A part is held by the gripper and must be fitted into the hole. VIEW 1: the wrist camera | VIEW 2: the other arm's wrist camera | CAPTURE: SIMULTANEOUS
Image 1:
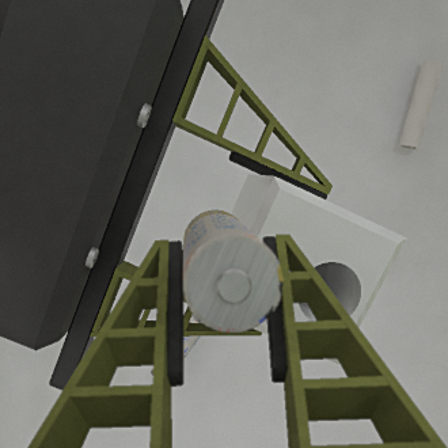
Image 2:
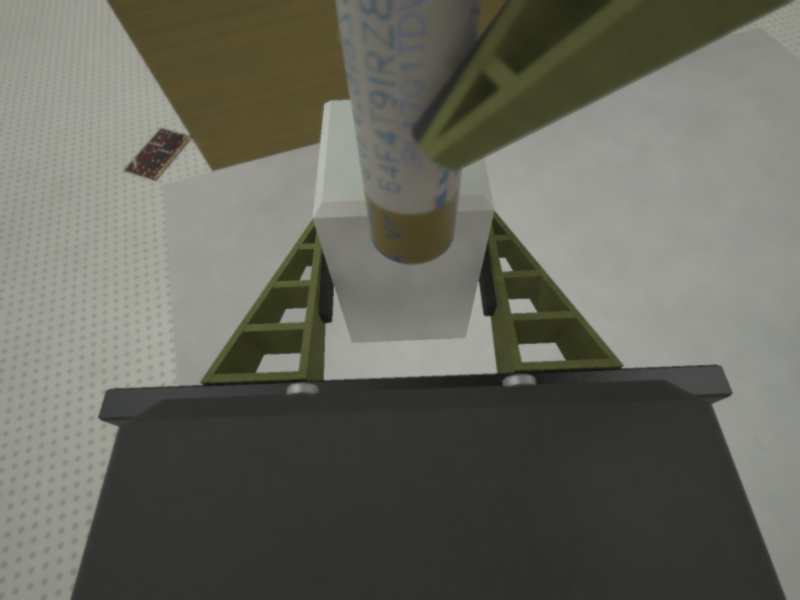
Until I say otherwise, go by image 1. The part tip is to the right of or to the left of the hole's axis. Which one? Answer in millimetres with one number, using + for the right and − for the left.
-27.1

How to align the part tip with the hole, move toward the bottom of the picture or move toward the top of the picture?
down

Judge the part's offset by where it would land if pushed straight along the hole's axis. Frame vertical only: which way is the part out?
Toward the top
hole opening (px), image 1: (329,294)
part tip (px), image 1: (214,242)
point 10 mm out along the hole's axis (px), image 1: (340,303)
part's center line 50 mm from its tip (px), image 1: (233,285)
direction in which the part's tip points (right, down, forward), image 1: [-0.03, -0.33, 0.94]
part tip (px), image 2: (412,231)
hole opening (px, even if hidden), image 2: (408,123)
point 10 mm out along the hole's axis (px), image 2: (407,77)
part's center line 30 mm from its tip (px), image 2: (409,53)
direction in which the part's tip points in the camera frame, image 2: [0.04, 0.51, 0.86]
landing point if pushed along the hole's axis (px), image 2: (412,234)
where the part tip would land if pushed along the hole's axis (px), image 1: (214,242)

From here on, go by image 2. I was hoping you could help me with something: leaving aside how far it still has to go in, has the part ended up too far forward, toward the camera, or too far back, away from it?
forward

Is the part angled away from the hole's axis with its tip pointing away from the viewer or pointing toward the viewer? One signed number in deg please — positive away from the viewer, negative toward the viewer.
0
